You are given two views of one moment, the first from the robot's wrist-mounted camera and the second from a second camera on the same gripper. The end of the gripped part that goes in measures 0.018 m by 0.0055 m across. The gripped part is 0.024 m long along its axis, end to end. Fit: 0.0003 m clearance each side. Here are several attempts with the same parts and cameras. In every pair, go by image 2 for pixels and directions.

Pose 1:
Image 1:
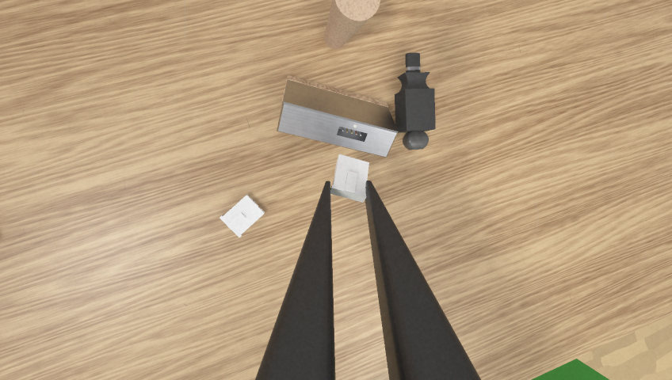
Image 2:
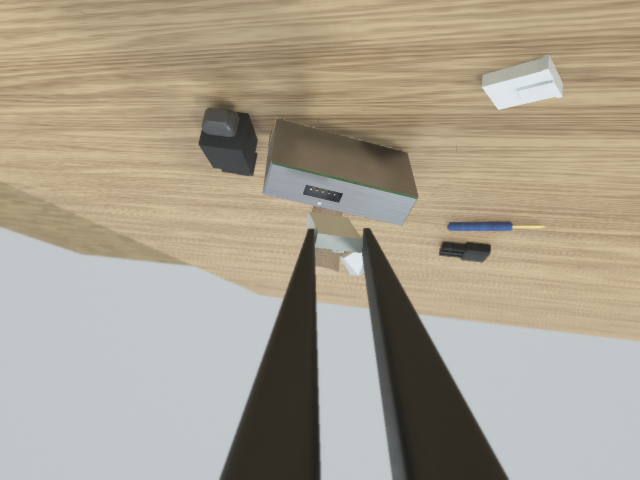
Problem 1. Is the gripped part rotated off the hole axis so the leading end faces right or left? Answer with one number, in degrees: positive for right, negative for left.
-12
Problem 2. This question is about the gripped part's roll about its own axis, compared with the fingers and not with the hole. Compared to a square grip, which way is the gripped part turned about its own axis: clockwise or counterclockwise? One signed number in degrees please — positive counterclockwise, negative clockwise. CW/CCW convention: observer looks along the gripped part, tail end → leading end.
-13
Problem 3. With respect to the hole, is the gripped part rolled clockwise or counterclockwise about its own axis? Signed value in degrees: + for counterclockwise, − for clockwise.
2
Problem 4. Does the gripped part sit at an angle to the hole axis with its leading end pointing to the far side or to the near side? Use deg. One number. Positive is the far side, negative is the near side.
19

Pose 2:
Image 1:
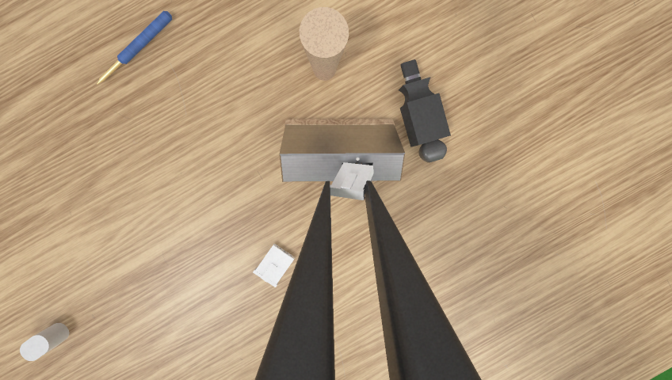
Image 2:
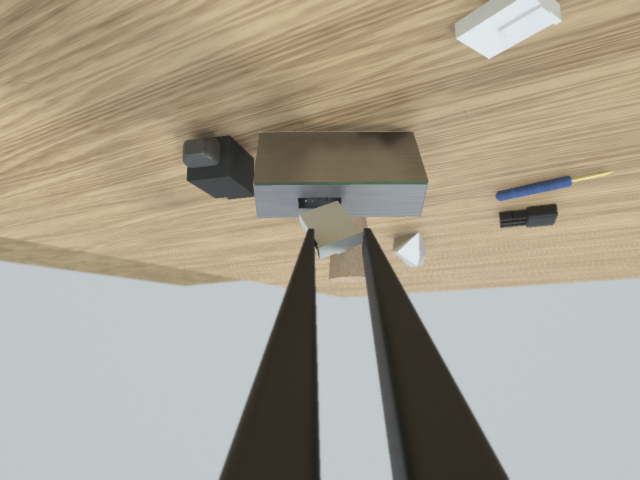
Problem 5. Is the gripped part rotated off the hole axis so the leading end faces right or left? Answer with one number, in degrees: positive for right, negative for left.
-21
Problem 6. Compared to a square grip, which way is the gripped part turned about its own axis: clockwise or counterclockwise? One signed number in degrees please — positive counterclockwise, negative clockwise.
7
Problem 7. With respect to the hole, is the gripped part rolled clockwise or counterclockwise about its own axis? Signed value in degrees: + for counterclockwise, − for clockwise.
6
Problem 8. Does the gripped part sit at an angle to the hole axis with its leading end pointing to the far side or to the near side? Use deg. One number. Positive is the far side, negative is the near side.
5

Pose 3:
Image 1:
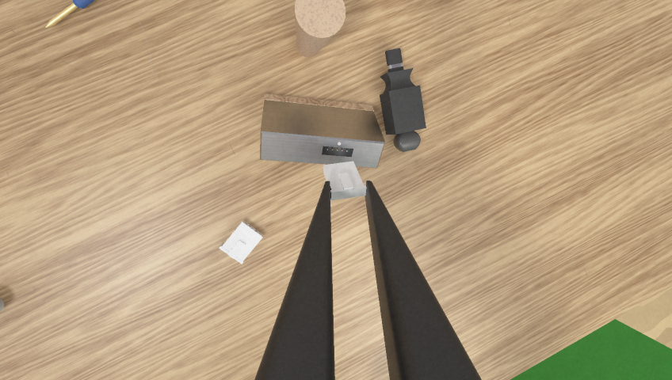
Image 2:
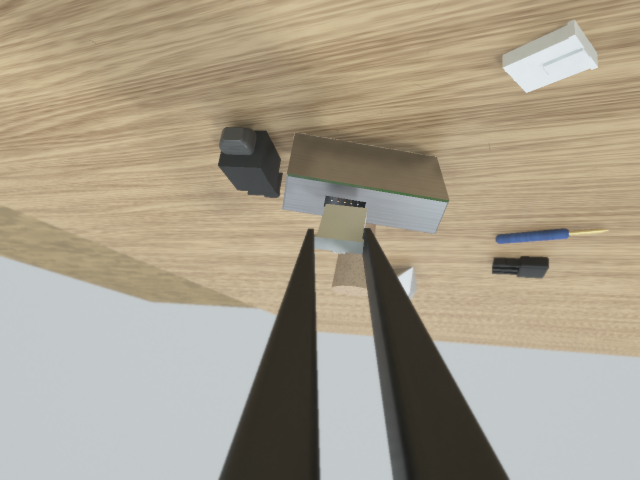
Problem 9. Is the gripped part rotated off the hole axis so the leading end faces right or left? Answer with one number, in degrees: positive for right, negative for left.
7
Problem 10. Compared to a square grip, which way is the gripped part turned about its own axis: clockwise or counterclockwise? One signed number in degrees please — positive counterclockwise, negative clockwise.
0
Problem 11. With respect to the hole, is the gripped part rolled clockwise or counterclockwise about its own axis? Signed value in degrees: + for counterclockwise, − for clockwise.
9
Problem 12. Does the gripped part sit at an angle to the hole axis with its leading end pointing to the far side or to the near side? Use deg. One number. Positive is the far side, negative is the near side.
2
